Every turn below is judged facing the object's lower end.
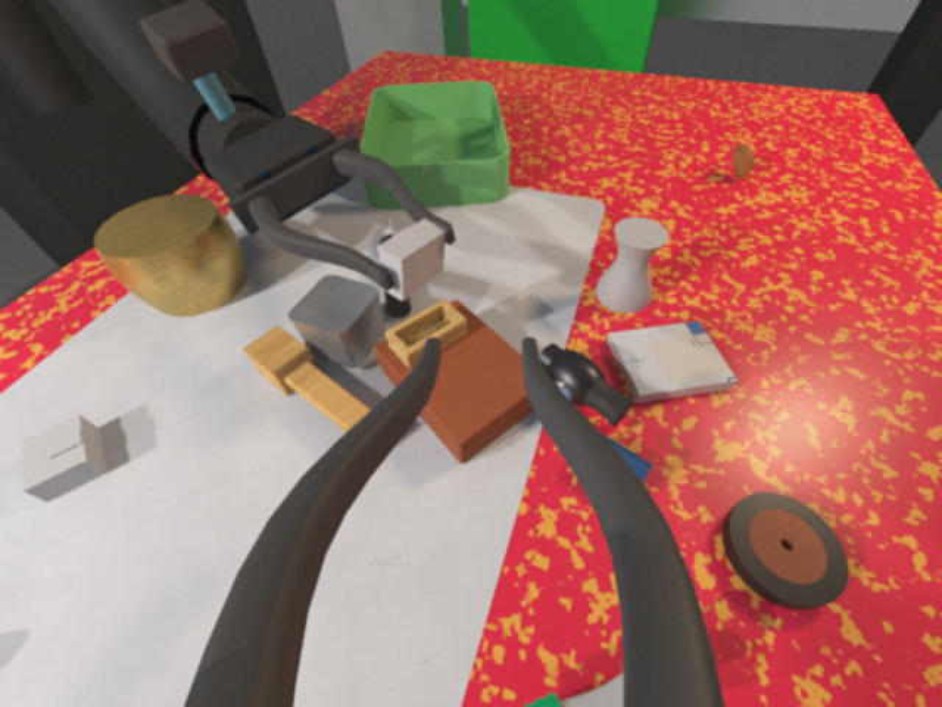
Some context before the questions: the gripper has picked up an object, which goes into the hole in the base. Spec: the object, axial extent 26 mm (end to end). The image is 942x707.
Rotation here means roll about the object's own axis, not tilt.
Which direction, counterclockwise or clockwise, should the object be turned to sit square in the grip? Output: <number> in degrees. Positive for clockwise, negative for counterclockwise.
-10
